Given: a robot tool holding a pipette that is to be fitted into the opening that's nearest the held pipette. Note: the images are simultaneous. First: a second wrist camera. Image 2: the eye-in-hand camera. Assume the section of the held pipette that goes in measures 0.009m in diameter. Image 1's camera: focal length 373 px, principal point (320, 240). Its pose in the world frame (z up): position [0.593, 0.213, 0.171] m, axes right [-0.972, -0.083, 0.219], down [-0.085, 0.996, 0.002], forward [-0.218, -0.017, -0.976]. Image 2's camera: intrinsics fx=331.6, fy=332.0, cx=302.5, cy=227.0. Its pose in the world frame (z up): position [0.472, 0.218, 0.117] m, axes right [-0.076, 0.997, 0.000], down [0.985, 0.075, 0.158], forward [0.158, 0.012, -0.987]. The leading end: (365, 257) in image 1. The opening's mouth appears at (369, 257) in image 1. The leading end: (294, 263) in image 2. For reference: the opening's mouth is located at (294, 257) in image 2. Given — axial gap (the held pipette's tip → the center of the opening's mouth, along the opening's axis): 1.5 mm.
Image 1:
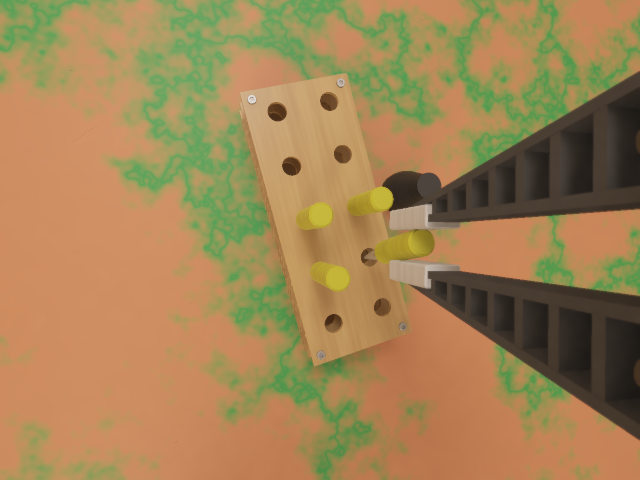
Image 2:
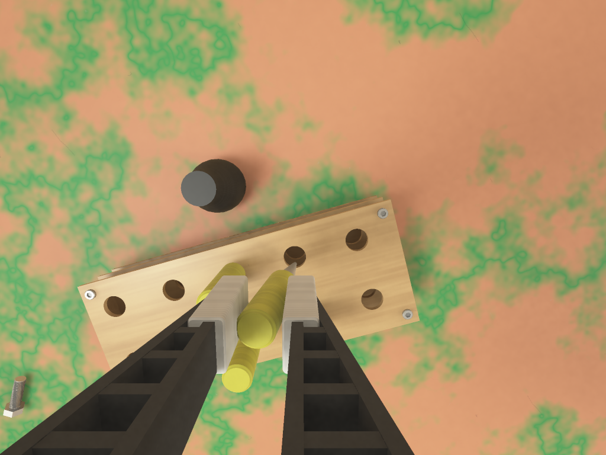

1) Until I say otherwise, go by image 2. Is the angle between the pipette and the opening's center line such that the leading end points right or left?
right
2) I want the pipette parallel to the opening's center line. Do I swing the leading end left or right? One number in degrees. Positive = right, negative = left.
-8
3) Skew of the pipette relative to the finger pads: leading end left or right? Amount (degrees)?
8 deg right
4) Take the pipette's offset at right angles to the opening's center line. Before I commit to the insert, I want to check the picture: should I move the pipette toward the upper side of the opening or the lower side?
Move it toward the upper side in the picture.
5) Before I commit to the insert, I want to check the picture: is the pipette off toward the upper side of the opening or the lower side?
It's off toward the lower side in the picture.
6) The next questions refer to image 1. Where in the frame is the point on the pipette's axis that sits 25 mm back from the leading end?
(380, 253)
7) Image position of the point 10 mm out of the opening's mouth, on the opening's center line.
(375, 257)
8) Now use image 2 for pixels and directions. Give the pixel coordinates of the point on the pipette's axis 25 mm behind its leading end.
(285, 279)
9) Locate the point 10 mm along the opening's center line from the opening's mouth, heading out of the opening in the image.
(294, 262)
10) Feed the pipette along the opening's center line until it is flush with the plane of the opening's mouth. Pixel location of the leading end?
(295, 263)
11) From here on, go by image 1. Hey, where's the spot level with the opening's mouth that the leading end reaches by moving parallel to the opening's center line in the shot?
(364, 257)
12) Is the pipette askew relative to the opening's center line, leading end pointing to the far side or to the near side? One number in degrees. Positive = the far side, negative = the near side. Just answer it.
1
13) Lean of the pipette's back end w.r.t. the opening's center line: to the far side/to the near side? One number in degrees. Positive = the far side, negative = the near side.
-1
